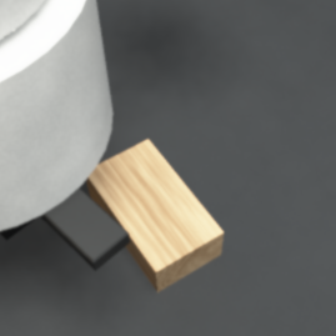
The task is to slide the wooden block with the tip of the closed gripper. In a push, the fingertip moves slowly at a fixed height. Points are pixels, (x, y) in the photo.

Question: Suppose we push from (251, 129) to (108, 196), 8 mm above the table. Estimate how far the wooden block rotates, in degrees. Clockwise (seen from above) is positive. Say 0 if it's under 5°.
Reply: -54
